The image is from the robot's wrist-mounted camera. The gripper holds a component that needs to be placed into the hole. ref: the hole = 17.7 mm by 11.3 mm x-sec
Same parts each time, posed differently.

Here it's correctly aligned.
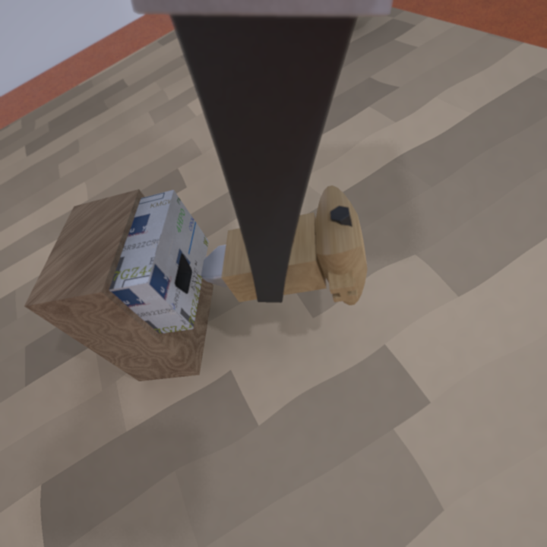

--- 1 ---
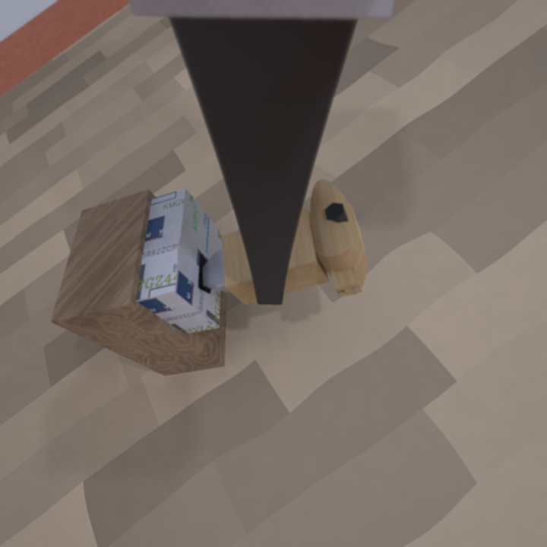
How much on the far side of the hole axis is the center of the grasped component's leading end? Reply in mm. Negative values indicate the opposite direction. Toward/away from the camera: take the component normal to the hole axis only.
-1.1
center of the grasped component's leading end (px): (206, 278)
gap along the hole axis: 0.8 mm

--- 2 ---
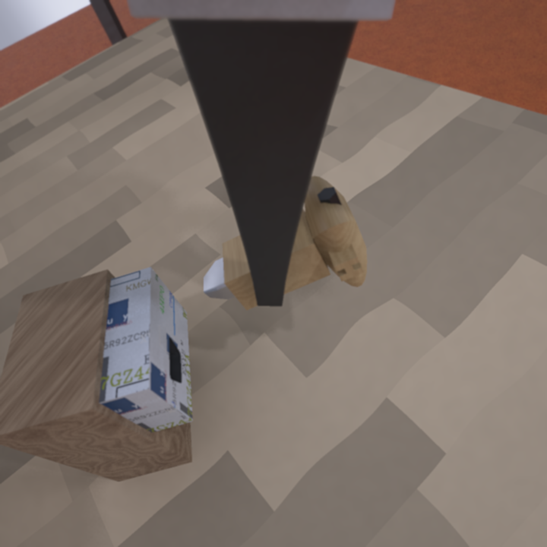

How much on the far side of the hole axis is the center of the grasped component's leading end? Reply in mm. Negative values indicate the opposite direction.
13.7
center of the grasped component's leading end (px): (207, 288)
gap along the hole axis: 16.4 mm

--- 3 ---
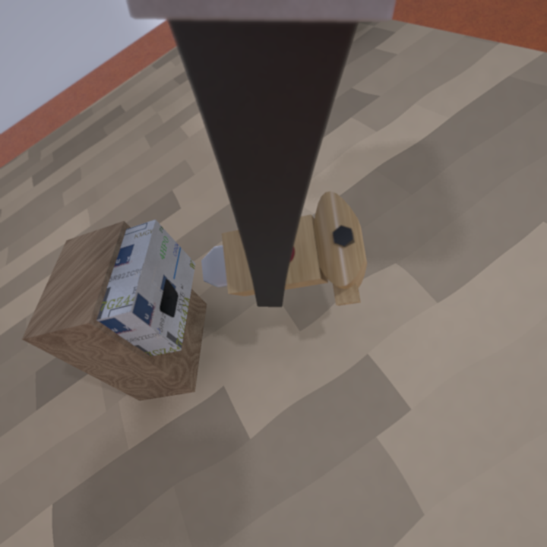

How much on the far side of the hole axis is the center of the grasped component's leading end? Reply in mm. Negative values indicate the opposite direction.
-4.9
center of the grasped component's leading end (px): (205, 271)
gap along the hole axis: 23.9 mm

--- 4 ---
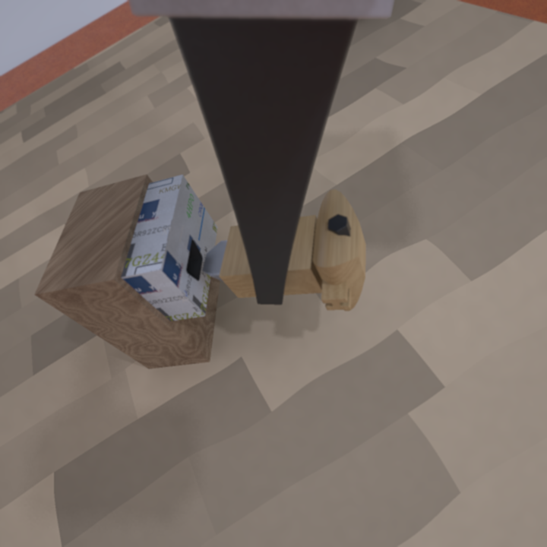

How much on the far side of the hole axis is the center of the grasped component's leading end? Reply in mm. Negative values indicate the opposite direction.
3.7
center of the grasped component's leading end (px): (207, 264)
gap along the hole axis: 3.7 mm

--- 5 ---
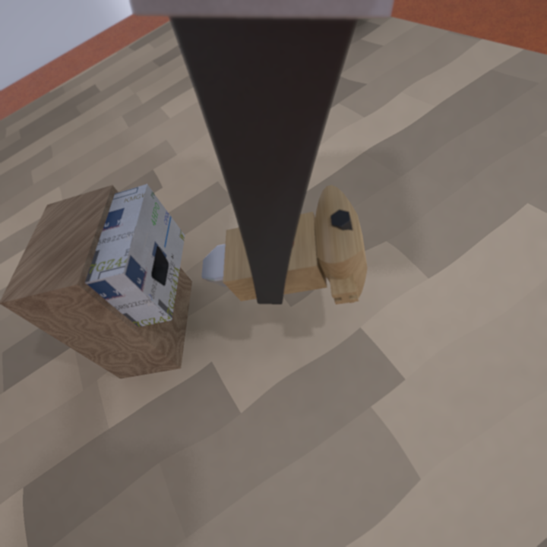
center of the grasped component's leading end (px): (205, 271)
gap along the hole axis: 20.2 mm

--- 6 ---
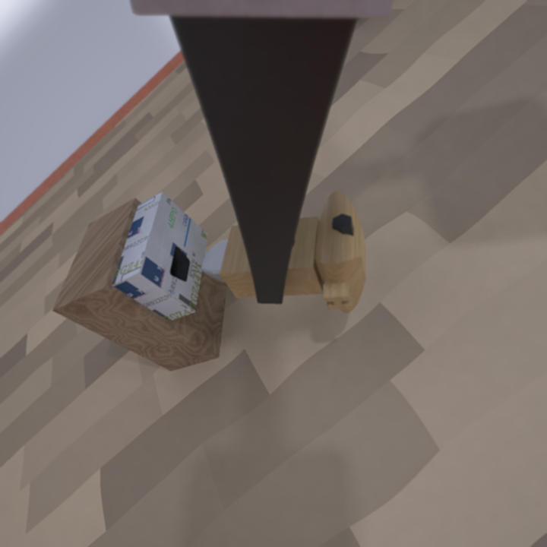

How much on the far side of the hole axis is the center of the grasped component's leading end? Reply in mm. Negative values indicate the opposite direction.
-12.1
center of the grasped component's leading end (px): (206, 264)
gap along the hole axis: 21.9 mm

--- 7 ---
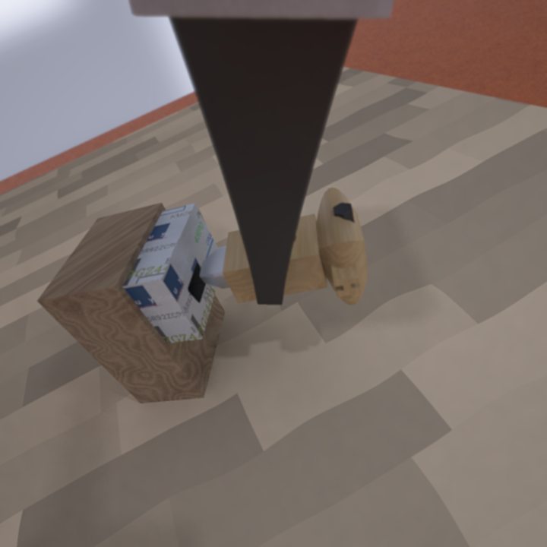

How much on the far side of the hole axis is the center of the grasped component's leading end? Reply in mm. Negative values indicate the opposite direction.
-3.5
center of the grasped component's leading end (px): (203, 272)
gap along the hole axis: 5.4 mm
